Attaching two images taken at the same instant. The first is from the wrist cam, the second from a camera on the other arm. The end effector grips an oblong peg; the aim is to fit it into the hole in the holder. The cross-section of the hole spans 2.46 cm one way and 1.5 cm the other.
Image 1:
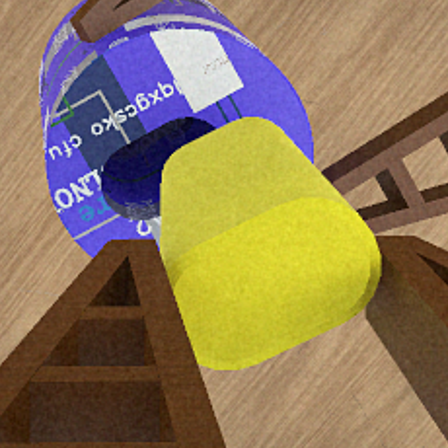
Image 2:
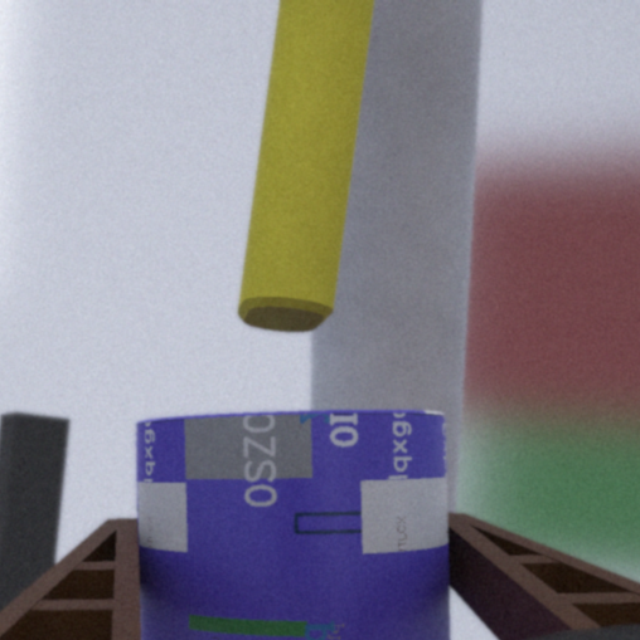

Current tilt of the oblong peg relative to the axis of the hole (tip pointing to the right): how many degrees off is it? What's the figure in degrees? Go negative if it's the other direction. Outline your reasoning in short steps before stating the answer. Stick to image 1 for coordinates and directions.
Tip at (225, 168)
50 mm back along its center line: (240, 207)
If it were straight, that would be at (275, 251)
The difference has a component of 36.0 px to the left
At about 7.17 px/mm, that's 36.0 / 7.17 = 5.0 mm
Its tail end leans asin(5.0 / 50) = 6° that way, so its tip points to the right
Final answer: 6
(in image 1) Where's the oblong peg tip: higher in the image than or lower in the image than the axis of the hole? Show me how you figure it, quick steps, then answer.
Tip at (225, 168), hole at (163, 169)
Gap along the axis ≈ 15.2 mm
Pushed straight in, it lands at (214, 148)
Its miss has a component of 21.2 px toward the top of the picture
Scale that way ≈ 5.28 px/mm
Offset = 21.2 / 5.28 = 4.0 mm
Final answer: Higher
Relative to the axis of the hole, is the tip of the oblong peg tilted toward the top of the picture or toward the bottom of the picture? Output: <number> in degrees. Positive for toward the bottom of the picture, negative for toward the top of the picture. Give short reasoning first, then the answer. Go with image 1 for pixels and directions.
Tip at (225, 168)
50 mm back along its center line: (240, 207)
If it were straight, that would be at (275, 251)
The difference has a component of 42.0 px toward the top of the picture
At about 6.84 px/mm, that's 42.0 / 6.84 = 6.1 mm
Its tail end leans asin(6.1 / 50) = 7° that way, so its tip points toward the bottom of the picture
Final answer: 7
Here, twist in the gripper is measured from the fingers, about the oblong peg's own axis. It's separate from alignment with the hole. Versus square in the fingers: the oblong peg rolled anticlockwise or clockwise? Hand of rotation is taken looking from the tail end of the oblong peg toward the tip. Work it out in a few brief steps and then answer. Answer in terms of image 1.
Across its tip, its midline runs from (172, 194) to (280, 141)
Square in the fingers, that would run from (165, 168) to (286, 167)
So it's rolled about 27° anticlockwise
Final answer: Anticlockwise
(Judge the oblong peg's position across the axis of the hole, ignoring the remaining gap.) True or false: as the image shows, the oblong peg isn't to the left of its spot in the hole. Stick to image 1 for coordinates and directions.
True
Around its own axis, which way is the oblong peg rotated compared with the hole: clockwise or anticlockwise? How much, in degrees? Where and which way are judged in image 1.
2 degrees clockwise
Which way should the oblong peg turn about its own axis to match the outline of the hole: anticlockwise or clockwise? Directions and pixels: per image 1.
Anticlockwise
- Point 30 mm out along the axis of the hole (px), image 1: (181, 212)
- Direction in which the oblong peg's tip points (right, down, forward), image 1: [0.16, -0.08, 0.98]
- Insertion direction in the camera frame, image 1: [0.06, -0.20, 0.98]
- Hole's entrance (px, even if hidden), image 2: (282, 419)
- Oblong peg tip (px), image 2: (282, 320)
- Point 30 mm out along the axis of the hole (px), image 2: (278, 240)
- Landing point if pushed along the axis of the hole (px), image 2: (284, 416)
